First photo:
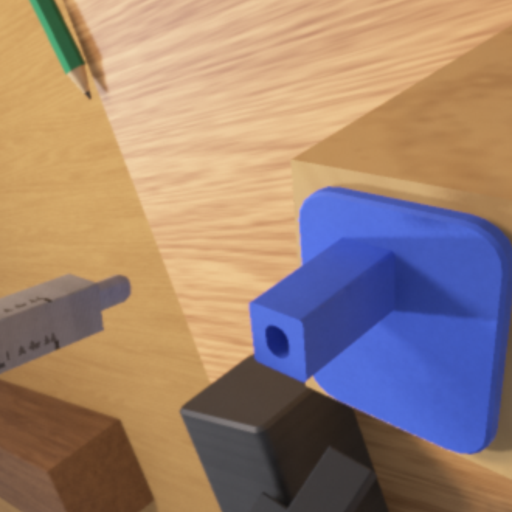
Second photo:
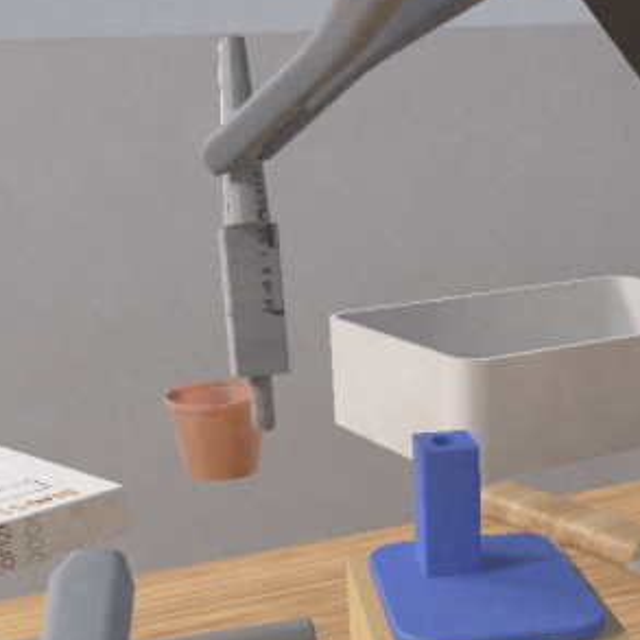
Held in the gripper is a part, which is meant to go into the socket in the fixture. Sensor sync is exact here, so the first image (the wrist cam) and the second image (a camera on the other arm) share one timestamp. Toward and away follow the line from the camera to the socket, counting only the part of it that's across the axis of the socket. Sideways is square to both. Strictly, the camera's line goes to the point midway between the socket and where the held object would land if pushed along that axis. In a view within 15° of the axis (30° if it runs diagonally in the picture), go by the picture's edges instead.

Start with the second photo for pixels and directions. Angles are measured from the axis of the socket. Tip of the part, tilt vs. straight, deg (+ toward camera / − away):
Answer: 11°
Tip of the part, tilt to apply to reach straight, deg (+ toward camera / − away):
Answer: -11°
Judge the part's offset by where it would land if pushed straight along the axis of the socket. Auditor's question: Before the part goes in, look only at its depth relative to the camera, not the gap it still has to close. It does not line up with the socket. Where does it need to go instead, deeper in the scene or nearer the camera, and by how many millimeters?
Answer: Deeper in the scene, 1 mm
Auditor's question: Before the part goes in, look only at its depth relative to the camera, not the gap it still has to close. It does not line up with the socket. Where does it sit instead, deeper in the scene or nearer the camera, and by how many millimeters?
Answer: Nearer the camera, 1 mm
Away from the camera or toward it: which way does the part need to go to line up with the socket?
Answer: away
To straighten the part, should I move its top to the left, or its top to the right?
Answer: Top to the right
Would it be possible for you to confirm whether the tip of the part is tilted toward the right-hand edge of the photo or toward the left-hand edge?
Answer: It is tilted toward the right-hand edge.
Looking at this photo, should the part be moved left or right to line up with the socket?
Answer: It should be moved right.
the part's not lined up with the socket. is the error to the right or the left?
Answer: to the left
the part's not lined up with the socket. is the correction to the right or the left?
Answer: to the right
